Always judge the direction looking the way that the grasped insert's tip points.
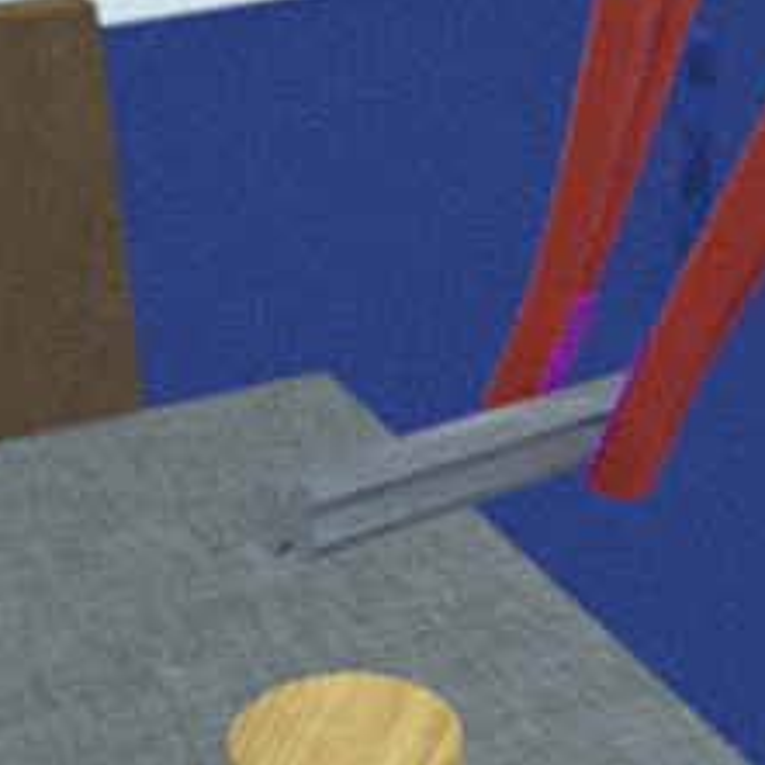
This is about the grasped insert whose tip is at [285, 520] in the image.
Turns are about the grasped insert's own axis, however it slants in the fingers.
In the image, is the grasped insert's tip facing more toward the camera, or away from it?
toward

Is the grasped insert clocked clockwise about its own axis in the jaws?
no

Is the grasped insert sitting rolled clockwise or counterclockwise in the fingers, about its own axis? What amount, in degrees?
22° counterclockwise
